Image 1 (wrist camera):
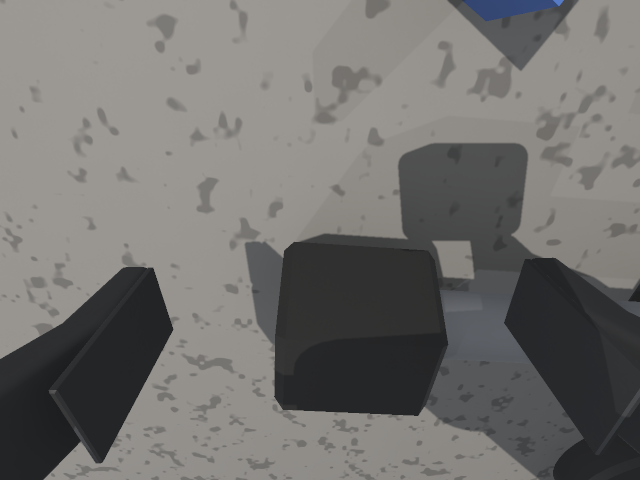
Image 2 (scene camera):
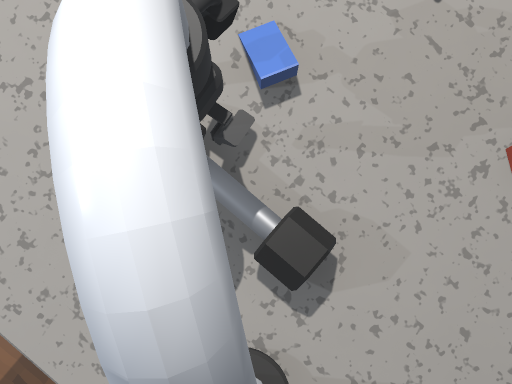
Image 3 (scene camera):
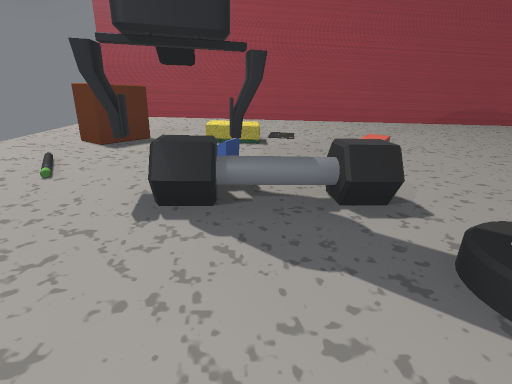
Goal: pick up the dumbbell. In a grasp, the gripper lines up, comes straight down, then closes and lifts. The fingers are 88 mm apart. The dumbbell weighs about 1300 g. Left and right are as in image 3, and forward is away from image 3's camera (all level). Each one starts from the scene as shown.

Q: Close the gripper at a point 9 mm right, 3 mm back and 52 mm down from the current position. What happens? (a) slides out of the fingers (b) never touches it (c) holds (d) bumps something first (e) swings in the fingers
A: d

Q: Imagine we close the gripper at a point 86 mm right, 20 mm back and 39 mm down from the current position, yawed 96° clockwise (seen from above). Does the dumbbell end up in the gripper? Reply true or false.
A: true

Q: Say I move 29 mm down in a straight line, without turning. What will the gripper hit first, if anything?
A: Nothing

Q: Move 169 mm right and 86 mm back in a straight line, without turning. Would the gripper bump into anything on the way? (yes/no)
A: yes

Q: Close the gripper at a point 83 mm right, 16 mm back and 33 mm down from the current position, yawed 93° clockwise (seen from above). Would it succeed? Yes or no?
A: Yes

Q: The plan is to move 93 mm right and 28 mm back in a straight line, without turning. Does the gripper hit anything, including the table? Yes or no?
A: Yes
